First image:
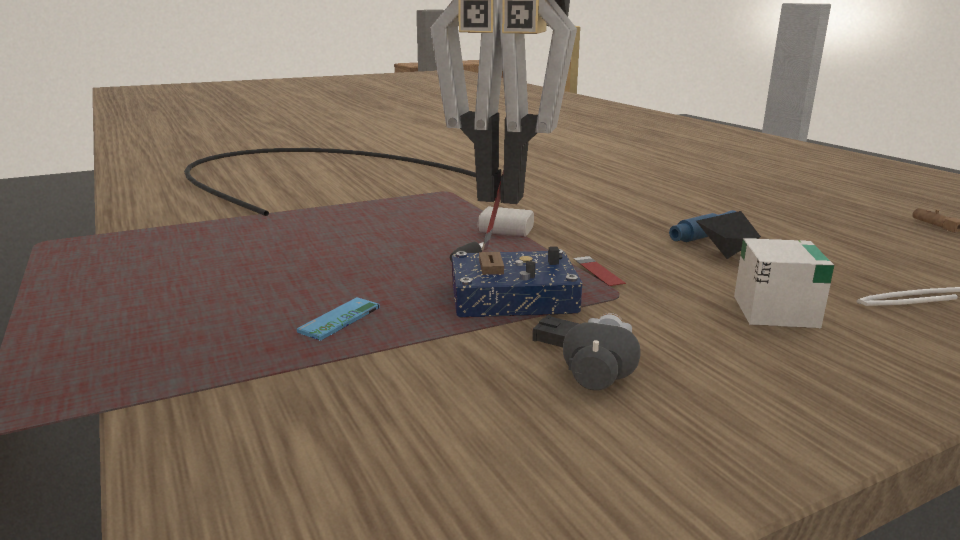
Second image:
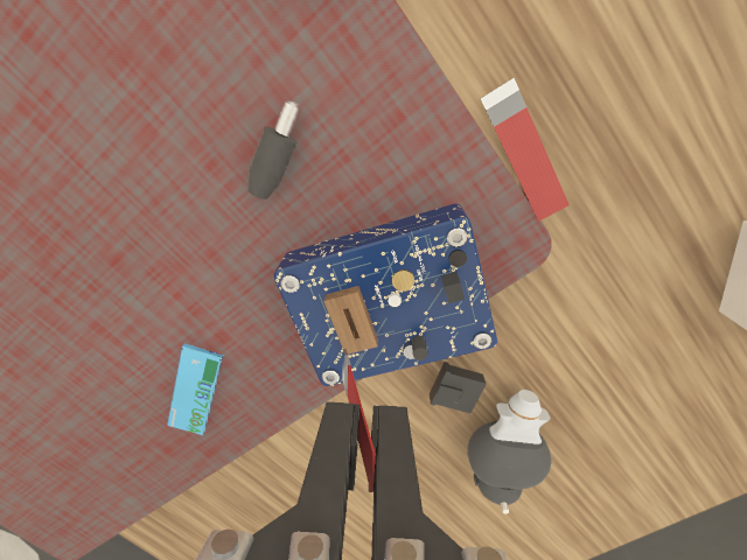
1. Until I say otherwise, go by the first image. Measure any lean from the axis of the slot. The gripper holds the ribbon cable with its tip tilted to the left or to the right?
The tip is tilted to the left.
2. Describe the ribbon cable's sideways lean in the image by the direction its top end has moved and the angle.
Right, 14°
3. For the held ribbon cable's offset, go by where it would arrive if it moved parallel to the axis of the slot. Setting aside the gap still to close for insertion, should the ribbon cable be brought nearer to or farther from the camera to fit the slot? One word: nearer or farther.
farther
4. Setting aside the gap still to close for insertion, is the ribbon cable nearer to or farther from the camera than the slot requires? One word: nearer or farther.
nearer
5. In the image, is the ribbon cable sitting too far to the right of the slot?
No
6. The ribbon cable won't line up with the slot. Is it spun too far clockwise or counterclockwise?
It's spun 21° too far clockwise.
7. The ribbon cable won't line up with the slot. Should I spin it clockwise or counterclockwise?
Spin it 21° counterclockwise.
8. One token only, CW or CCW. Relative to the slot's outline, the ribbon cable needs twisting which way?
CCW
